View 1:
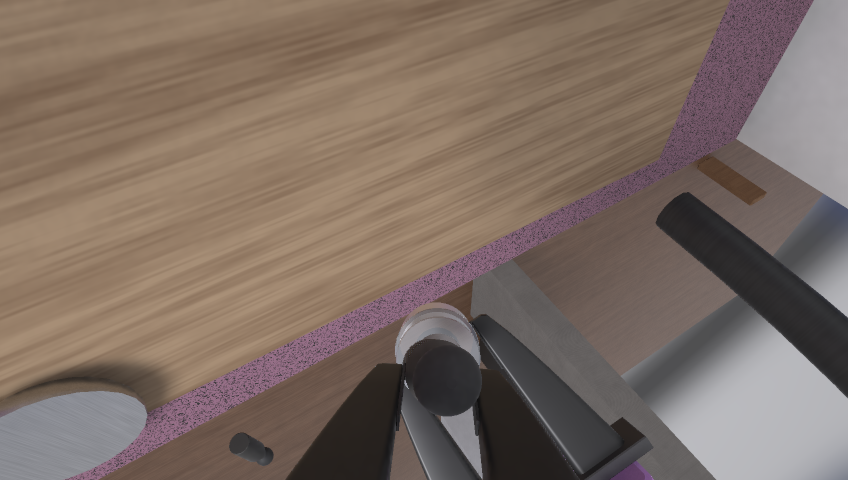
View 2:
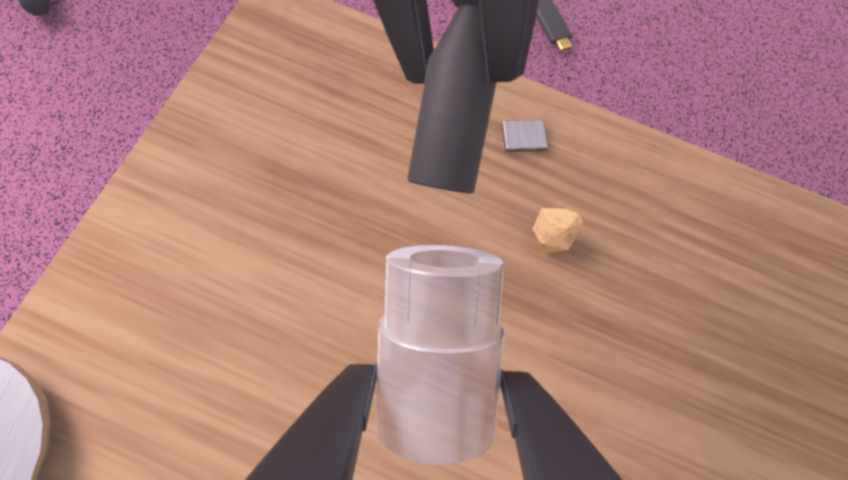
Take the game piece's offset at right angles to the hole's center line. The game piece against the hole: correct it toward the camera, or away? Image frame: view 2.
toward the camera
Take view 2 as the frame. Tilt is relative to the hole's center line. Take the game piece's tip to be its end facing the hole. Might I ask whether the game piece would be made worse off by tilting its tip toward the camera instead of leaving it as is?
Yes
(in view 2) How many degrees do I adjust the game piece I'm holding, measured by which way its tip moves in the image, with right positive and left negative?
8°
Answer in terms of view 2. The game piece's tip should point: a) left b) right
b
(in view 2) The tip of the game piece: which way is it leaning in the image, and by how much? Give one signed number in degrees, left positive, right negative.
8°
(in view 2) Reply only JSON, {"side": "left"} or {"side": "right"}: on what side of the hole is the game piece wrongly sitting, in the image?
{"side": "left"}
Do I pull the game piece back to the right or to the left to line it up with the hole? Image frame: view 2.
right
